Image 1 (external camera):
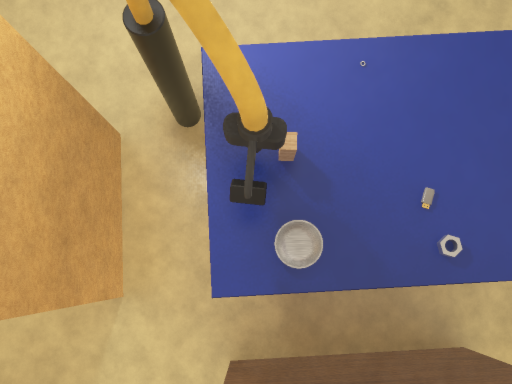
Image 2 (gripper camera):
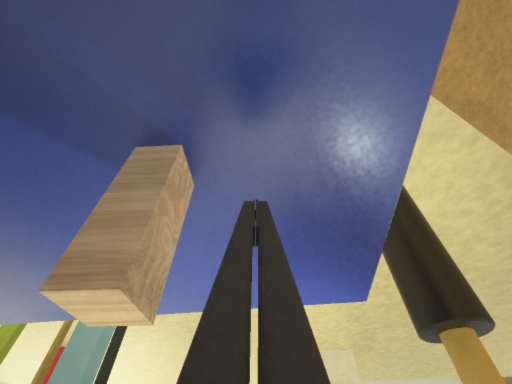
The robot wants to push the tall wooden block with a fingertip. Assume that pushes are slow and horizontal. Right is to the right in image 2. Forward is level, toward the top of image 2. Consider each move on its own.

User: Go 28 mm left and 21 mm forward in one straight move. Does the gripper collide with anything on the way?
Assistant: No.

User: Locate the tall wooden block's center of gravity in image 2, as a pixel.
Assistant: [142, 220]

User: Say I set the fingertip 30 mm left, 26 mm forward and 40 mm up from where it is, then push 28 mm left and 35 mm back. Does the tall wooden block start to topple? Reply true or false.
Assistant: true

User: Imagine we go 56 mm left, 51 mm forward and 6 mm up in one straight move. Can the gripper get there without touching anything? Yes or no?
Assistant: Yes

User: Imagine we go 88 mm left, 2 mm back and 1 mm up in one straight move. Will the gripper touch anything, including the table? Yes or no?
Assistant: Yes
